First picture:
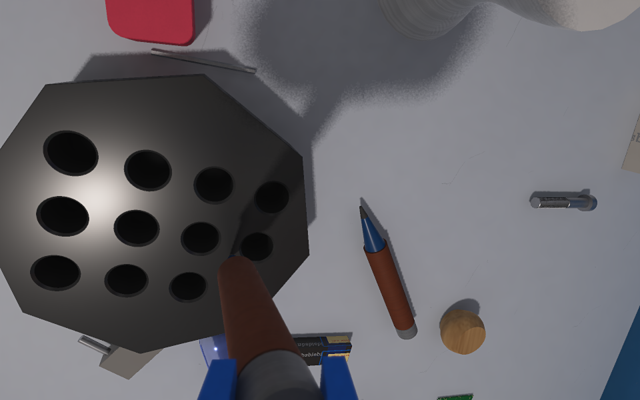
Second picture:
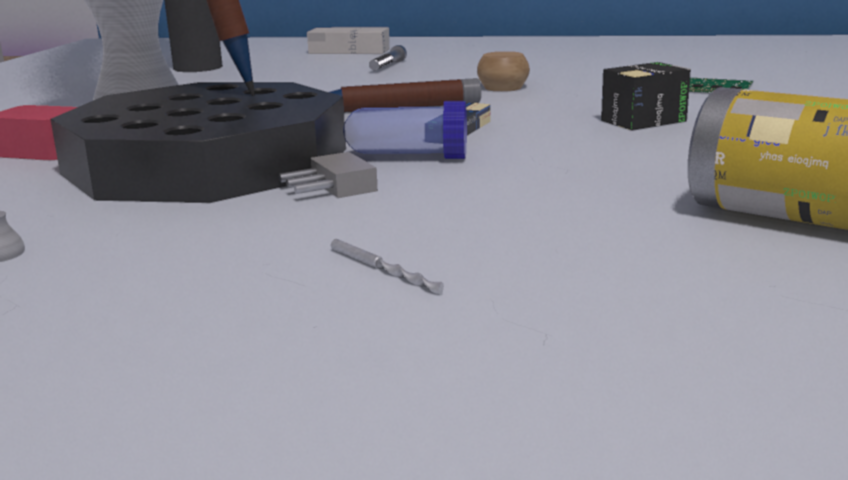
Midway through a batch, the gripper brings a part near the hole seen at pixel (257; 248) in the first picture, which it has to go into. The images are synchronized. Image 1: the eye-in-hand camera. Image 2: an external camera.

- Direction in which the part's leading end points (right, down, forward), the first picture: [-0.34, -0.11, 0.94]
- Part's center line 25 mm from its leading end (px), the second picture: (240, 55)
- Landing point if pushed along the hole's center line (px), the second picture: (253, 96)
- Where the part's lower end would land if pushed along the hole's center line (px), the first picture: (231, 255)
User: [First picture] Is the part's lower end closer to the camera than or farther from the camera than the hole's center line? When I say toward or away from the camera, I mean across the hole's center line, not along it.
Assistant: Farther
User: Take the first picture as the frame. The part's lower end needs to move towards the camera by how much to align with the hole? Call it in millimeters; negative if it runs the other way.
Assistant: 1.2
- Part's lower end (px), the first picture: (231, 255)
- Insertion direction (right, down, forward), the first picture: [-0.29, -0.37, 0.88]
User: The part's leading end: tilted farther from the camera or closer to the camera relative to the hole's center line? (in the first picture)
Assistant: Farther
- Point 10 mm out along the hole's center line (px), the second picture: (258, 75)
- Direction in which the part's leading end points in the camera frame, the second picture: [0.27, 0.93, 0.23]
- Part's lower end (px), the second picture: (253, 95)
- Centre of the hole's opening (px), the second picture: (259, 91)
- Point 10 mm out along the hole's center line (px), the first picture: (259, 256)
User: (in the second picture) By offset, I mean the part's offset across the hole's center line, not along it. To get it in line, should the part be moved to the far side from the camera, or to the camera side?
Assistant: To the far side from the camera, 15.2 mm.
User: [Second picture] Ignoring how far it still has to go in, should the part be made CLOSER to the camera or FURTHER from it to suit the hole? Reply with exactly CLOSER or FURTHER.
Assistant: FURTHER
